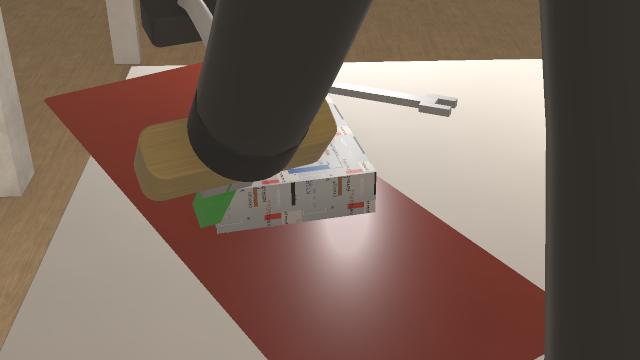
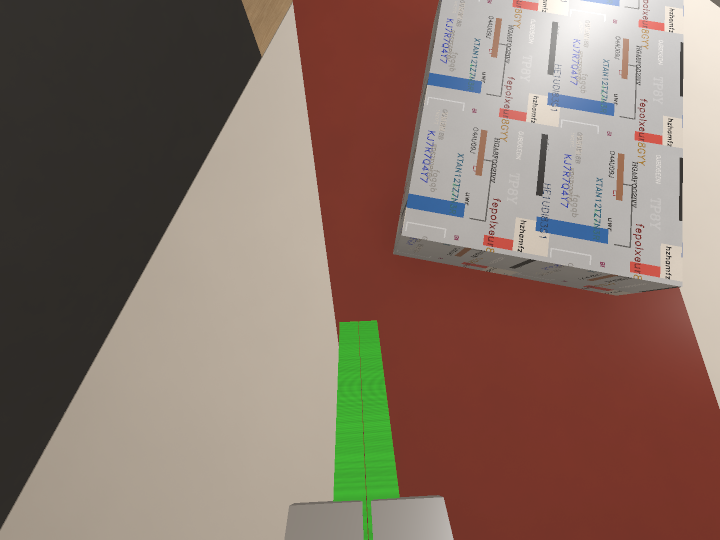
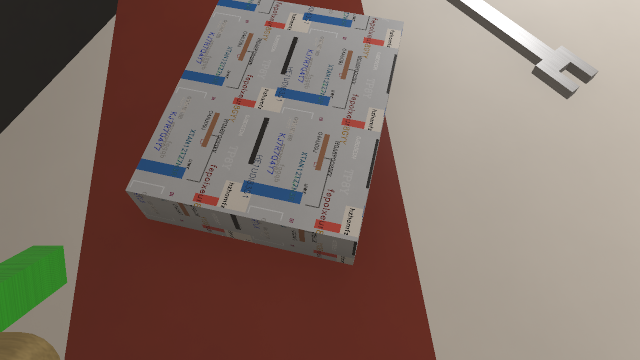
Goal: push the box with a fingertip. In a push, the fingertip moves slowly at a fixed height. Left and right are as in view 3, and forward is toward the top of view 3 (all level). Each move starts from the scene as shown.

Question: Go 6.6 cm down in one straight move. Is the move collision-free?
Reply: No

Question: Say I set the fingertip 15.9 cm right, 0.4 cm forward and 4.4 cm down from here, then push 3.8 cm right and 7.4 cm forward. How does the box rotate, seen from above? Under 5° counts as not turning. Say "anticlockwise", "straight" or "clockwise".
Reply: anticlockwise

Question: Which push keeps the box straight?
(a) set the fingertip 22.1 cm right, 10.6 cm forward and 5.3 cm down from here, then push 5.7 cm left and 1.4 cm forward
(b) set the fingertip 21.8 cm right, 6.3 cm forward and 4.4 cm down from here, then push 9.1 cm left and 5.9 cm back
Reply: (a)

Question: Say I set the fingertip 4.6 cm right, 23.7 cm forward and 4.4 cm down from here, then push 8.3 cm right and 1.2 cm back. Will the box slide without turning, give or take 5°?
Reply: No

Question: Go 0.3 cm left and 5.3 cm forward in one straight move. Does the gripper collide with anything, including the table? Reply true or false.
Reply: false

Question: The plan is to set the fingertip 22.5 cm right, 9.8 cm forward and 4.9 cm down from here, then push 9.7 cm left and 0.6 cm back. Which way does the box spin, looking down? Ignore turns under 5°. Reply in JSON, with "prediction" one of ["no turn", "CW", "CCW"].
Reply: {"prediction": "CW"}

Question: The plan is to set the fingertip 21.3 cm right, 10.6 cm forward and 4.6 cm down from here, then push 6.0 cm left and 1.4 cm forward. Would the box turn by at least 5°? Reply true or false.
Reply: false

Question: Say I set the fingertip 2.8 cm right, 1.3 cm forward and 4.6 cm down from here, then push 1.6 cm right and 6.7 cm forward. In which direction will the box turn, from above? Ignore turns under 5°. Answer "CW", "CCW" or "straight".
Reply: CW

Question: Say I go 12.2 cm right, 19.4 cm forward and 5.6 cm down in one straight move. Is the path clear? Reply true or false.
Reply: false

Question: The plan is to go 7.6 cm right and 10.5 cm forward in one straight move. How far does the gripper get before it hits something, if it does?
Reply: All the way

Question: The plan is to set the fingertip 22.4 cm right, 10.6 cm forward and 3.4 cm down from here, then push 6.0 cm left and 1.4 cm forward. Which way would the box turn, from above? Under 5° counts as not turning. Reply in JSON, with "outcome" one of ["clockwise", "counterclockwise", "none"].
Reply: {"outcome": "none"}

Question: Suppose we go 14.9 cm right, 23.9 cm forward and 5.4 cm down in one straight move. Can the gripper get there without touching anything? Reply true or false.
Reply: false
